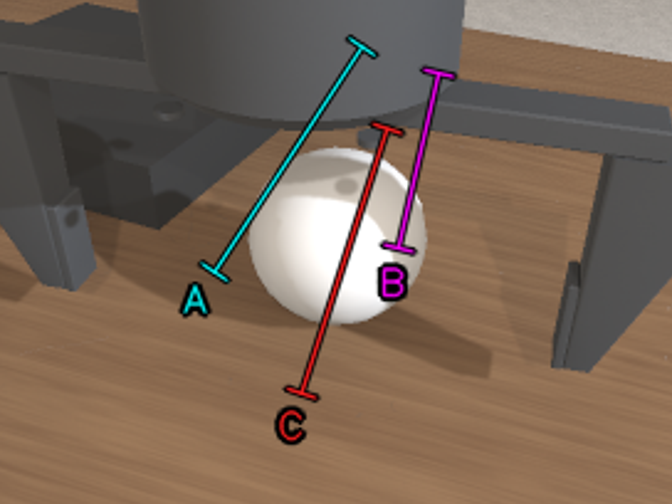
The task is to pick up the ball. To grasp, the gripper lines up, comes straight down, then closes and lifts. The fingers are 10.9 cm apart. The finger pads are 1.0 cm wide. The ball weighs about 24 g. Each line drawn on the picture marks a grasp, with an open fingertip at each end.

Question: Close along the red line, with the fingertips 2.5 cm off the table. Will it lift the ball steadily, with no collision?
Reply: Yes.
